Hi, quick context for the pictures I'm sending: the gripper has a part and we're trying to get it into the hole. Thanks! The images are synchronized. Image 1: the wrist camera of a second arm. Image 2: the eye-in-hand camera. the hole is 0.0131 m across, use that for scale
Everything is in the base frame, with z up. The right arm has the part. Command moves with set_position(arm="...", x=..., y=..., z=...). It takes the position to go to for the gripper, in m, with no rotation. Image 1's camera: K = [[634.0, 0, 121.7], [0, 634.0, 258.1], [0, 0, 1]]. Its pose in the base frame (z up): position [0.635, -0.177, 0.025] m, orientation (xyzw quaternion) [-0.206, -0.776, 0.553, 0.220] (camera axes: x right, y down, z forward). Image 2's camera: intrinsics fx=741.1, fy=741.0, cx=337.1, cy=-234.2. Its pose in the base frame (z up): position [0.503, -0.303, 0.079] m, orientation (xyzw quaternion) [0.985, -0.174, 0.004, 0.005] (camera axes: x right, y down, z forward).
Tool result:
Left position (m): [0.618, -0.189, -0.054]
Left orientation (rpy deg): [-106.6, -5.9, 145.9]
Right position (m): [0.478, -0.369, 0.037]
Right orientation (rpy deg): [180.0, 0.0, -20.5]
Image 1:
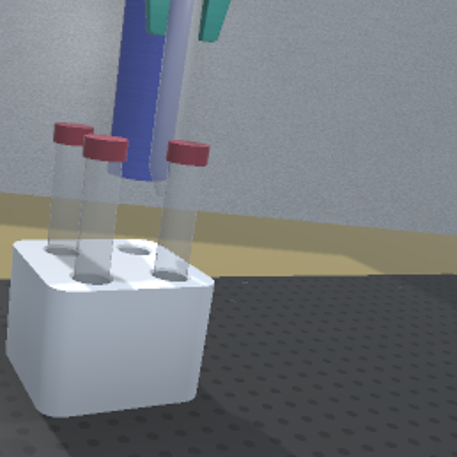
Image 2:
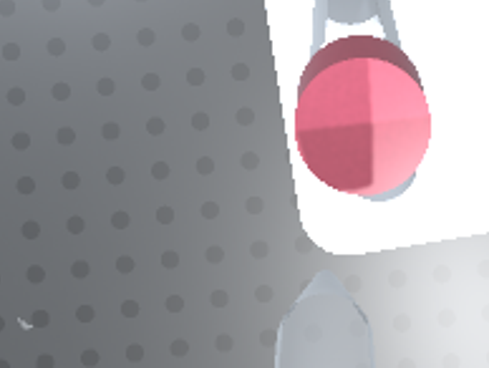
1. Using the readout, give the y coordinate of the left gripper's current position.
-0.189 m

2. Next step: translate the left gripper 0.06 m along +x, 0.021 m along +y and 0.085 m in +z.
set_position(arm="left", x=0.678, y=-0.168, z=0.031)
